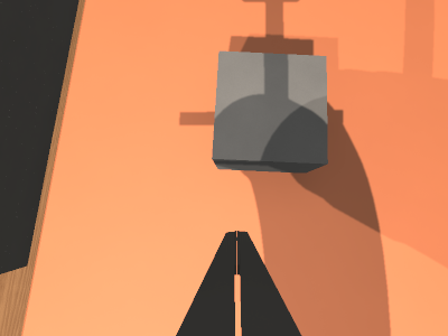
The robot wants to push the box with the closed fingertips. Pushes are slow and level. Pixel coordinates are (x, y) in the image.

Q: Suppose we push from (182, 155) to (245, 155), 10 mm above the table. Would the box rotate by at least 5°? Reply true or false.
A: true
